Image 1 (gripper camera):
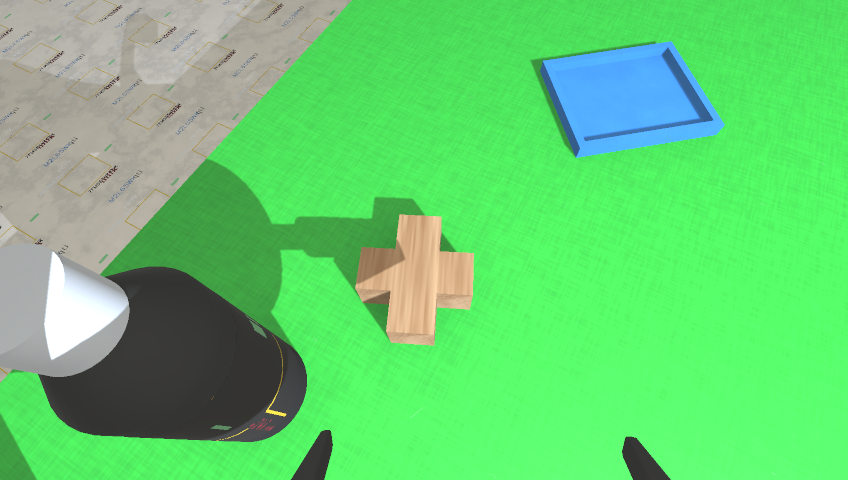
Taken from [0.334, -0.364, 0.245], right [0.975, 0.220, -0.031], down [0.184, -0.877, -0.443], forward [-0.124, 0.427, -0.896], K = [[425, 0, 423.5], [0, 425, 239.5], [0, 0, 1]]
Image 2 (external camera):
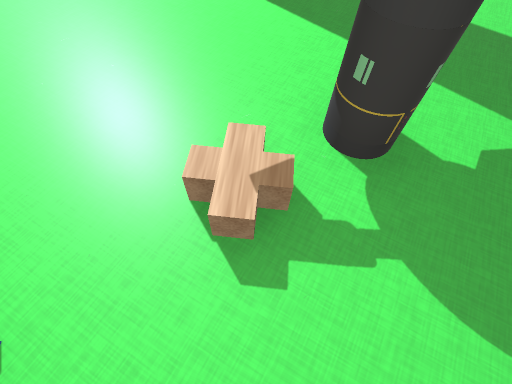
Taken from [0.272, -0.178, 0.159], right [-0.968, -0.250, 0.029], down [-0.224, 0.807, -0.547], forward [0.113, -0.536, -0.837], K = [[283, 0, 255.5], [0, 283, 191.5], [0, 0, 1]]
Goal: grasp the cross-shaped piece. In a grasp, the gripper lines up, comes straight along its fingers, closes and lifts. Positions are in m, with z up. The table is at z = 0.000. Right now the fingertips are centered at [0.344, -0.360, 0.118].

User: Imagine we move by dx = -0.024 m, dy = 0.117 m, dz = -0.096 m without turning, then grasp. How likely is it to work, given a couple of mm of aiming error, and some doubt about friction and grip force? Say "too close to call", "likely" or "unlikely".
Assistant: too close to call
